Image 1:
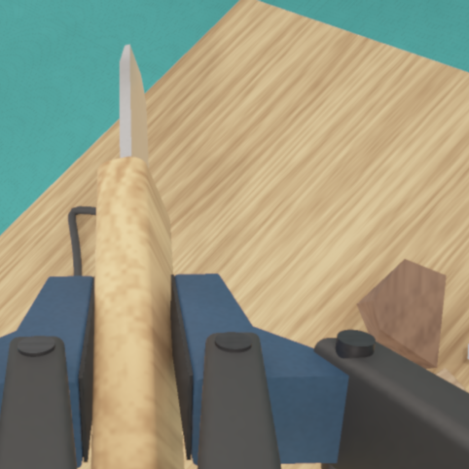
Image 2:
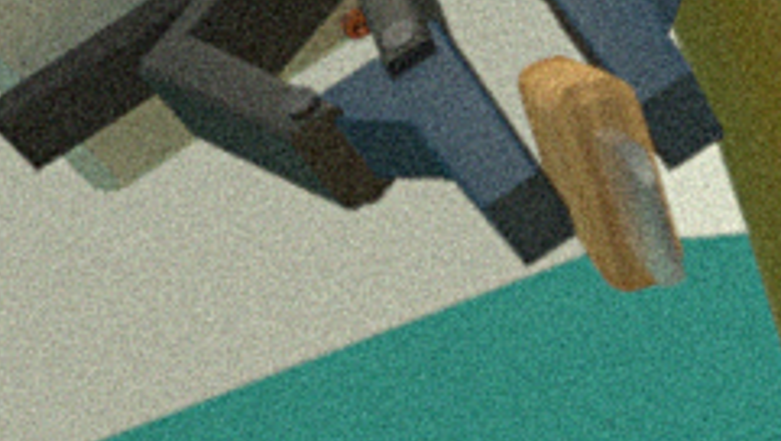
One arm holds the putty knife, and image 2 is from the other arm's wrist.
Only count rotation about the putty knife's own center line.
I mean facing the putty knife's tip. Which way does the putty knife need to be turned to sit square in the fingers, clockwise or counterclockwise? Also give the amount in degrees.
Counterclockwise, 16°
